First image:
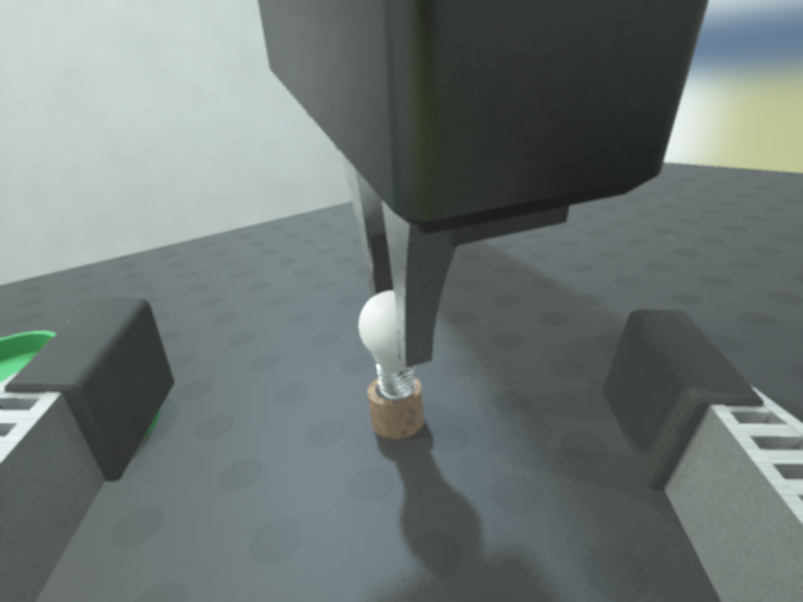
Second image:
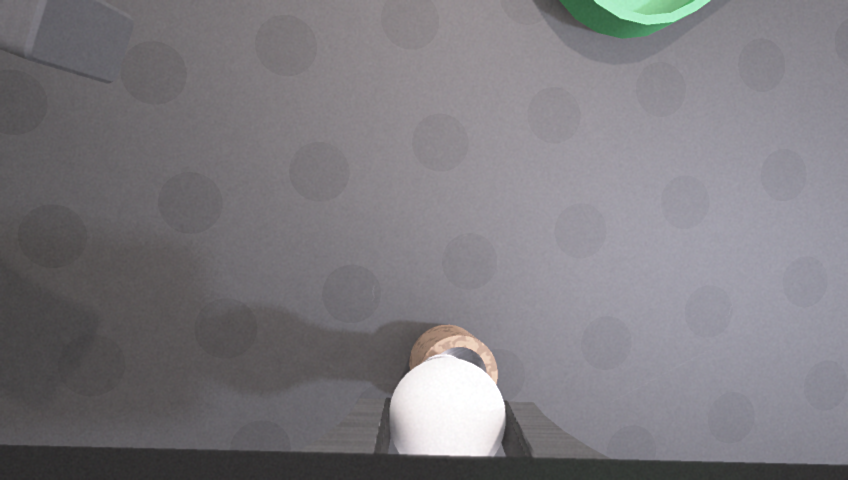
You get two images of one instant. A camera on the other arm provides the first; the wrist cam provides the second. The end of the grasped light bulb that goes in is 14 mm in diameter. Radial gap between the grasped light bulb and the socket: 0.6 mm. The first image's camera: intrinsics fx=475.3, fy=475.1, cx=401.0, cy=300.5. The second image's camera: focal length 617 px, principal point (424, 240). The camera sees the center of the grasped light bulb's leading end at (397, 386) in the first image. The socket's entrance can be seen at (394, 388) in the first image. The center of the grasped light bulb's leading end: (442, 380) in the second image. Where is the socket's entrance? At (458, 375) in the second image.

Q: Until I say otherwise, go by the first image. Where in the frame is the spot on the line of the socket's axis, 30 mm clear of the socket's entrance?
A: (386, 320)
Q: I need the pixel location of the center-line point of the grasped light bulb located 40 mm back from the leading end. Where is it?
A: (392, 299)
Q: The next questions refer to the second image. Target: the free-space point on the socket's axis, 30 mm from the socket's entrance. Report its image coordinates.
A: (490, 411)
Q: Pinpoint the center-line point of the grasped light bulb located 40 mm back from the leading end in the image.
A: (448, 435)
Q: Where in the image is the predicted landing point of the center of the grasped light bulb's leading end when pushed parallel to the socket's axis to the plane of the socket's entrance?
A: (439, 375)
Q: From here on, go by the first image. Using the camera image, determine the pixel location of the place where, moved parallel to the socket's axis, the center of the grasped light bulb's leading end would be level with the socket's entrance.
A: (398, 395)
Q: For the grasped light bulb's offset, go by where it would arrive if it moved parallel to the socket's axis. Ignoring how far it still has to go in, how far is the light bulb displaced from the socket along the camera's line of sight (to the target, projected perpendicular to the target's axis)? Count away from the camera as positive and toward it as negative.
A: -5 mm
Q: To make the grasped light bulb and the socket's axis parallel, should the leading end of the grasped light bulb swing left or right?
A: right
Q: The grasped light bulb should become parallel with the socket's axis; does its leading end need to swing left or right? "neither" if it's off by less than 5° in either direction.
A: neither
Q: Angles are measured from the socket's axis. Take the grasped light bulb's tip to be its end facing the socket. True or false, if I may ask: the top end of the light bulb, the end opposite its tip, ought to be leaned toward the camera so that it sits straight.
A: False
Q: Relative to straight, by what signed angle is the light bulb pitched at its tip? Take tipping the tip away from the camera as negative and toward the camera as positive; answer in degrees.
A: -10°
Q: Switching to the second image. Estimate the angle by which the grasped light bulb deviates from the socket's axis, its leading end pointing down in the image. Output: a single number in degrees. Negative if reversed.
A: 1
